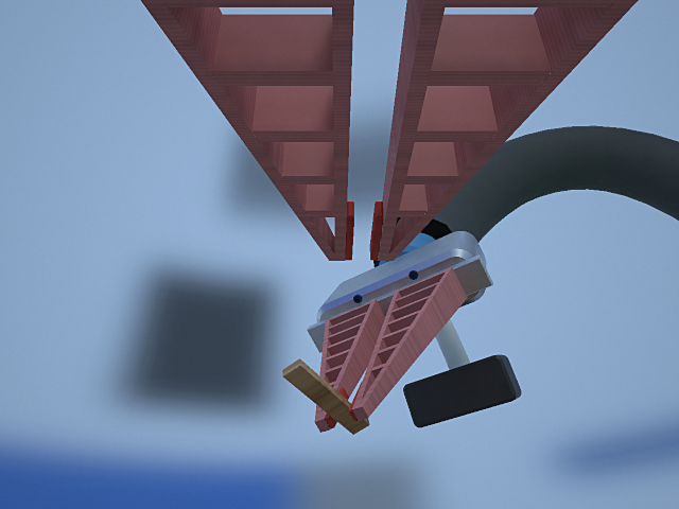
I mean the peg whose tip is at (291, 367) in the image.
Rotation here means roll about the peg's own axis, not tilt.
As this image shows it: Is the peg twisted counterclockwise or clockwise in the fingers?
counterclockwise

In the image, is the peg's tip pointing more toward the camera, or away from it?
toward

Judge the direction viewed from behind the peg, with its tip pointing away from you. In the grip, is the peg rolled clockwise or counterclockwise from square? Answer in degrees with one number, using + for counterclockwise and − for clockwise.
-12

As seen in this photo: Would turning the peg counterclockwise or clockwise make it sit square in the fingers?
clockwise
